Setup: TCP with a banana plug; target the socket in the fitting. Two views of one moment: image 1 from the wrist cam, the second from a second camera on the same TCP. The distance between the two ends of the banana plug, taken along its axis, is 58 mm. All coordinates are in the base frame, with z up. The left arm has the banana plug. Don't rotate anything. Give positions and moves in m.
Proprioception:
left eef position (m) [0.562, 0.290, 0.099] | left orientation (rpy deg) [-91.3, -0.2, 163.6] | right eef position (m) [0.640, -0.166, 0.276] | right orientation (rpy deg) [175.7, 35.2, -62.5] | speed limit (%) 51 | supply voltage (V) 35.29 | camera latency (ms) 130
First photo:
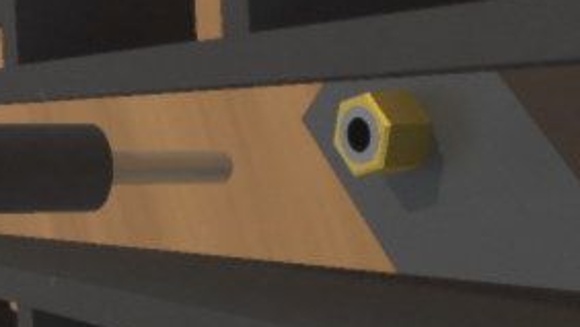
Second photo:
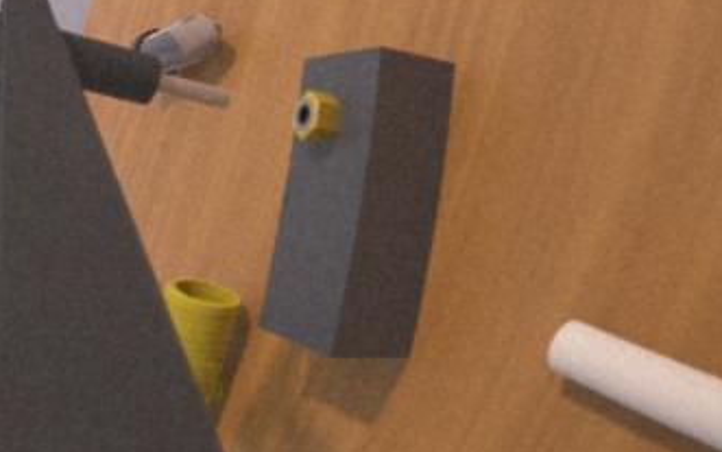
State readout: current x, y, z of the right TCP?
[0.640, -0.166, 0.276]

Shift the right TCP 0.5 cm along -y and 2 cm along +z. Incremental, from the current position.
[0.000, -0.005, 0.020]

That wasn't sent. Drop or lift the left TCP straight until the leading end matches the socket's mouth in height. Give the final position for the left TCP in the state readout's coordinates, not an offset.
[0.562, 0.290, 0.083]
